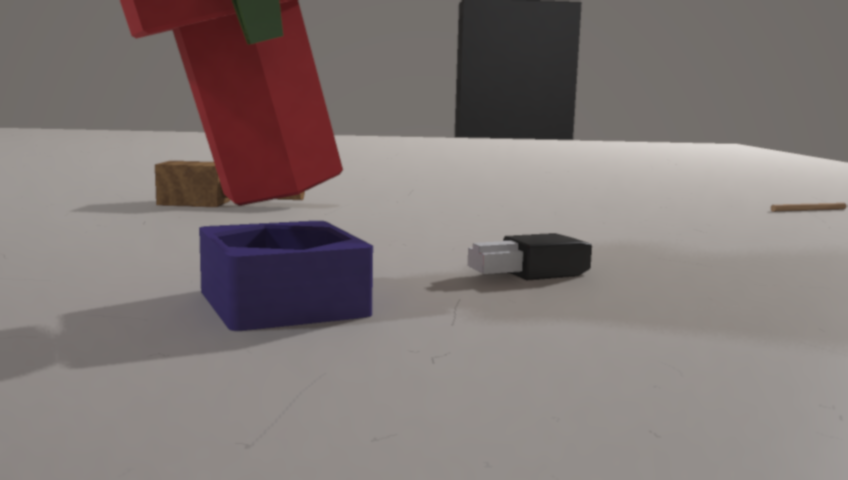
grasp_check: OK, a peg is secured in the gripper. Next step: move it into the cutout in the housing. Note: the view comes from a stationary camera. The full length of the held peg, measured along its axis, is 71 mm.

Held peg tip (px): (283, 185)
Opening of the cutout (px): (282, 236)
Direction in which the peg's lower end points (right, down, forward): [0.22, 0.93, 0.30]
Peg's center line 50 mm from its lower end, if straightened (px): (282, 7)
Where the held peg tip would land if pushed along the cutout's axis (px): (284, 232)

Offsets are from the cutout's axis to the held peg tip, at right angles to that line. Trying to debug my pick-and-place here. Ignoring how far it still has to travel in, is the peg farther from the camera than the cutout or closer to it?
Farther

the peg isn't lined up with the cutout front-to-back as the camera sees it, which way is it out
back, away from the camera

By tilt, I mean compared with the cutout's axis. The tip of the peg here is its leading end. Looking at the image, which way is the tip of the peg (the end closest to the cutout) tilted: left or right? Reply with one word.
right

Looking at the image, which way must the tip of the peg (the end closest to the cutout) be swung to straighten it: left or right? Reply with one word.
left

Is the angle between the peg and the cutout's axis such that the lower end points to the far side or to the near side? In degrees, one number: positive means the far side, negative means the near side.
4

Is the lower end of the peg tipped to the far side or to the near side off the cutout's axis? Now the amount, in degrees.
Far side, 4°

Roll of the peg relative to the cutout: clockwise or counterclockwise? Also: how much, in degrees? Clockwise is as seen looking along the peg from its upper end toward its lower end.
Clockwise, 3°
